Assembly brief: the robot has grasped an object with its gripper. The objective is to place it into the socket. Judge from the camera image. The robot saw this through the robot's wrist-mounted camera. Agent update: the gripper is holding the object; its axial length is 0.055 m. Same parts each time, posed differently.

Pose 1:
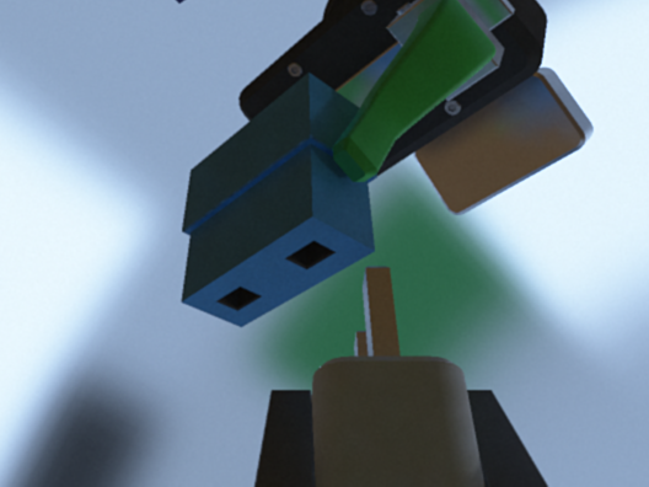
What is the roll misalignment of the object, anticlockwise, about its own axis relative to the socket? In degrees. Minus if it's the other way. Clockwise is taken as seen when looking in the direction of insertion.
42

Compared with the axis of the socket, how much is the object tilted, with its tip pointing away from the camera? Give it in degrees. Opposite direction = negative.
0

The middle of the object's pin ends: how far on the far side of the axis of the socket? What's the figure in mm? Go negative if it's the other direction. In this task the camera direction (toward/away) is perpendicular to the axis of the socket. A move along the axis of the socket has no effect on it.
-8

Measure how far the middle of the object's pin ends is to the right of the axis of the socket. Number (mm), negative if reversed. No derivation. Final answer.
18
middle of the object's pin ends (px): (370, 308)
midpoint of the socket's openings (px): (273, 278)
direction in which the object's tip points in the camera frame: [0.00, -0.71, 0.71]
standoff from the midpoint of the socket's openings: 12 mm

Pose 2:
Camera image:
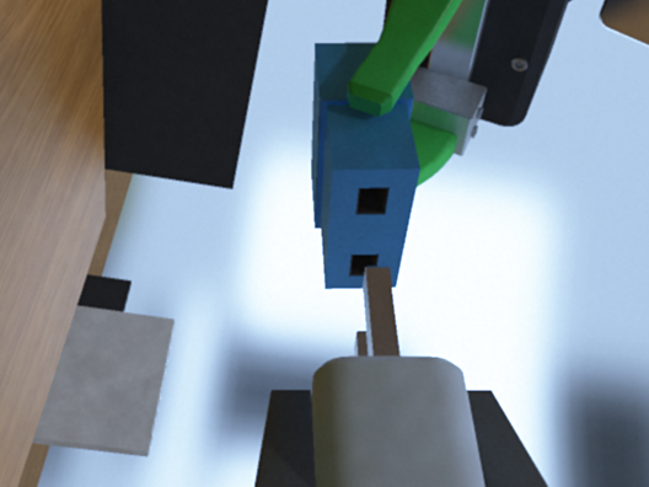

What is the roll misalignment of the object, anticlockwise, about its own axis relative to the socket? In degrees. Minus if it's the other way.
0

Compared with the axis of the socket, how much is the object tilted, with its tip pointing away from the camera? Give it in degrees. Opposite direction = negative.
-1

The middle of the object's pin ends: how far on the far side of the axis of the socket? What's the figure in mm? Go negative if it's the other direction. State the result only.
-6

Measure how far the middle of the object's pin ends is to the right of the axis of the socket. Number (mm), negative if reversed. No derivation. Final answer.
-1
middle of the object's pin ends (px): (370, 308)
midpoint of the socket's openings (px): (367, 235)
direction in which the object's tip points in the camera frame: [0.00, -0.71, 0.71]
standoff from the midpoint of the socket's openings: 20 mm

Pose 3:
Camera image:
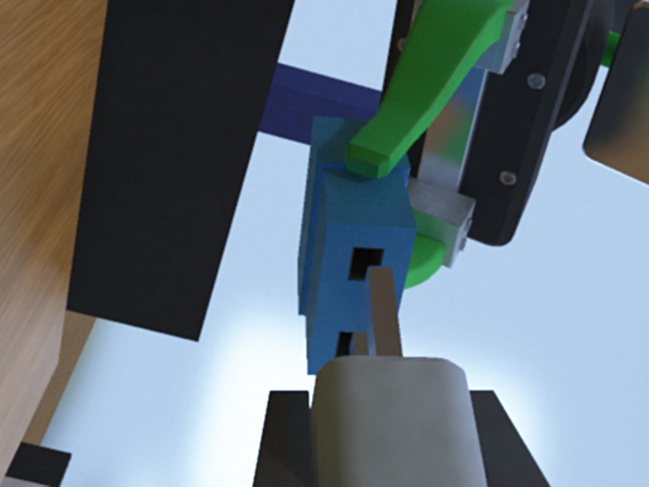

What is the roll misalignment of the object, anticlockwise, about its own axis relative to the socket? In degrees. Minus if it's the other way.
2

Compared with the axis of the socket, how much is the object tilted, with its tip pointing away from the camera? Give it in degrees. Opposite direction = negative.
-15

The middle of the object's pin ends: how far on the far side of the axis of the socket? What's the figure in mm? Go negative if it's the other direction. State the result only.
-8

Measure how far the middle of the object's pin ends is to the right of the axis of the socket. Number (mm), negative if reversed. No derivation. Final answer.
2
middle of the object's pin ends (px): (368, 308)
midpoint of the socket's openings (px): (357, 307)
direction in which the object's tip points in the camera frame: [0.00, -0.71, 0.71]
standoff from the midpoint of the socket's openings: 9 mm

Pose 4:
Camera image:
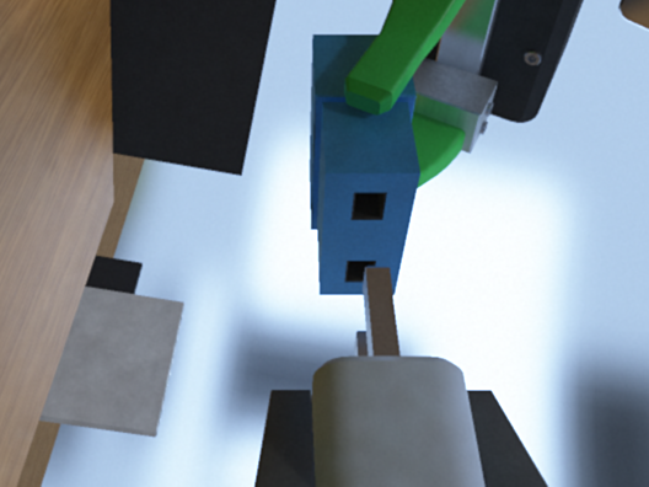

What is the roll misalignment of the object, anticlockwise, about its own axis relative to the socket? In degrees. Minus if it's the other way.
0

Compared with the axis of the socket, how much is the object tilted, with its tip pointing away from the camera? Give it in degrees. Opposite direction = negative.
0

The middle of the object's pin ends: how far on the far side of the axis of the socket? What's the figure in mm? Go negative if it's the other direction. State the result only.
0

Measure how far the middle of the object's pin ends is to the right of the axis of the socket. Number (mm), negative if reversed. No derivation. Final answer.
0
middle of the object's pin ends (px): (370, 308)
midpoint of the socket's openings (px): (364, 241)
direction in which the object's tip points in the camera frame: [0.00, -0.71, 0.71]
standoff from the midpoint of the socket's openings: 14 mm

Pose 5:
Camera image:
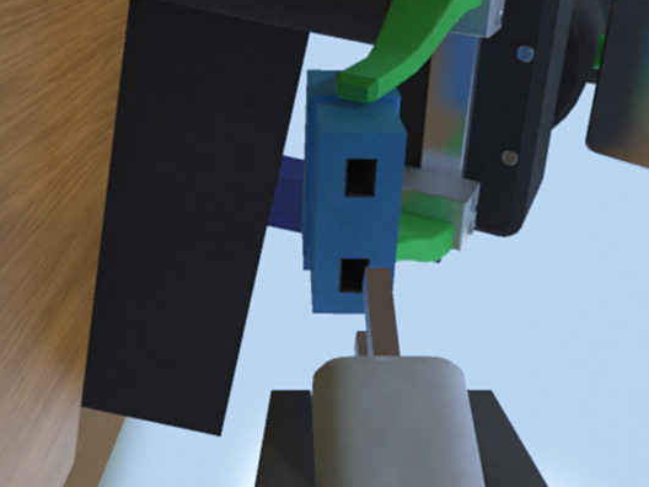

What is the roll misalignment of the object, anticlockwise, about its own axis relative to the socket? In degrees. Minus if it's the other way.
1

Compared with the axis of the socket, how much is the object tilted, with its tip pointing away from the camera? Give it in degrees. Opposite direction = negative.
-24

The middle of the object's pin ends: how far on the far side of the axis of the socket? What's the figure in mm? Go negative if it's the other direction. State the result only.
7
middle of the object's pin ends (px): (370, 308)
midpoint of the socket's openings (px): (357, 228)
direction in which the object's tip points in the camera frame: [0.00, -0.71, 0.71]
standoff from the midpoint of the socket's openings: 16 mm

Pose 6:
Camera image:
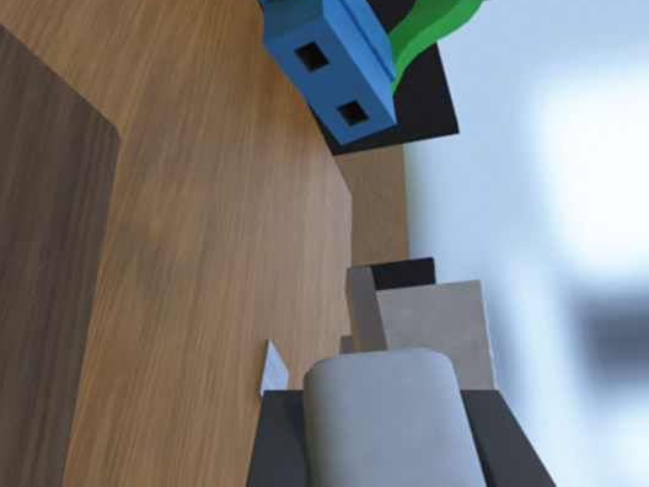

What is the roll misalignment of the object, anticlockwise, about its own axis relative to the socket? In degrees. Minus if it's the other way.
-30

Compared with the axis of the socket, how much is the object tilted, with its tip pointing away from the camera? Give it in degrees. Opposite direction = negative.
2

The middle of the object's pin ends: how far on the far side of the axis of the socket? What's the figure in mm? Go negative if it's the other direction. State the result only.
-2

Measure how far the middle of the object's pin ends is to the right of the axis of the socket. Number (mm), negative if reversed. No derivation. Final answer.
1
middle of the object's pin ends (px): (353, 311)
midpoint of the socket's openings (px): (333, 86)
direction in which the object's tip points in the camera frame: [-0.09, -0.67, 0.74]
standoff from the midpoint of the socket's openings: 63 mm
